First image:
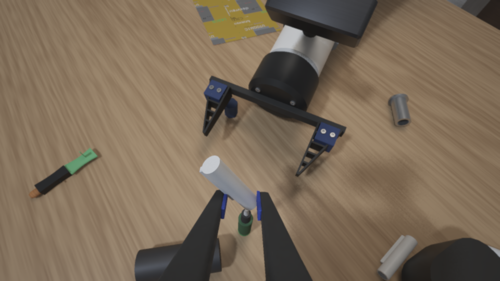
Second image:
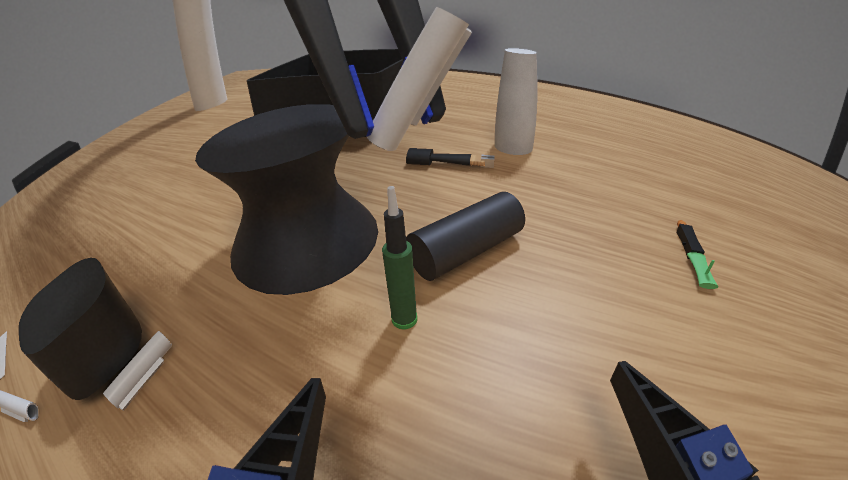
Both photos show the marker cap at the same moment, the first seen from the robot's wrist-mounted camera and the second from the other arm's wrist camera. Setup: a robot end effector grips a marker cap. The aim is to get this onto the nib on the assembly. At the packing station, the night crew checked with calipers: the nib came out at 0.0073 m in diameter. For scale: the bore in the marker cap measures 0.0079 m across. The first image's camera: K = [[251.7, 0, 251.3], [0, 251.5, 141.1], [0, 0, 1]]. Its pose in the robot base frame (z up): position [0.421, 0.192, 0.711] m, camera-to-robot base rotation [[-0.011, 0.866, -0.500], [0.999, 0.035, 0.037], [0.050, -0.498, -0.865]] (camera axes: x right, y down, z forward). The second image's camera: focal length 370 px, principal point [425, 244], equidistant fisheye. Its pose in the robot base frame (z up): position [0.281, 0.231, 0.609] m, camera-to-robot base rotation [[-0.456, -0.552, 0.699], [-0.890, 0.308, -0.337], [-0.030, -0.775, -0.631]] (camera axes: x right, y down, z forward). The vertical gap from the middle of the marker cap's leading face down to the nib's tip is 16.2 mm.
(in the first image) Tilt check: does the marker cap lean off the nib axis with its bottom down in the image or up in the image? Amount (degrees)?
10 degrees down
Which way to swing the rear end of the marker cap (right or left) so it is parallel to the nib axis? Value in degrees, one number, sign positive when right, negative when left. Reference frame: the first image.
29
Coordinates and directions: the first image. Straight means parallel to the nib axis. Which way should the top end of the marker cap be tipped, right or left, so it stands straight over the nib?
It should be tipped right.
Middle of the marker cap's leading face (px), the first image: [250, 202]
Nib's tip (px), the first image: [246, 209]
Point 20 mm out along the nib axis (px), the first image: [247, 200]
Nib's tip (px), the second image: [391, 187]
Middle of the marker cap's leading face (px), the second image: [381, 142]
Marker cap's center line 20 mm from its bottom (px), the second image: [412, 84]
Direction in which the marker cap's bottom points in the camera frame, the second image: [-0.48, 0.72, 0.49]
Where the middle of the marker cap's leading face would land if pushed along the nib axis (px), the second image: [385, 188]
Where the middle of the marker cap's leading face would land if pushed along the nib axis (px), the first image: [249, 209]
